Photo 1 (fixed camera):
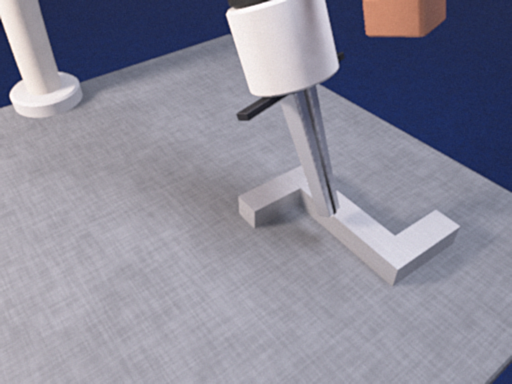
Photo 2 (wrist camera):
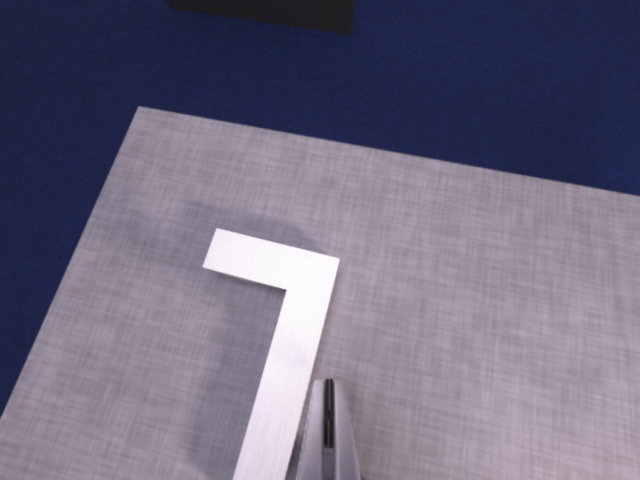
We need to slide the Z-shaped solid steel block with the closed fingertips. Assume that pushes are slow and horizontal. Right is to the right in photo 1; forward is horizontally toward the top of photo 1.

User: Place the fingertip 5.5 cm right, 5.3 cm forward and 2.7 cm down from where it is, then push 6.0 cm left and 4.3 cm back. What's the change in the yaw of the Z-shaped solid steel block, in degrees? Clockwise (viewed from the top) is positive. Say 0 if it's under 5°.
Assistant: -20
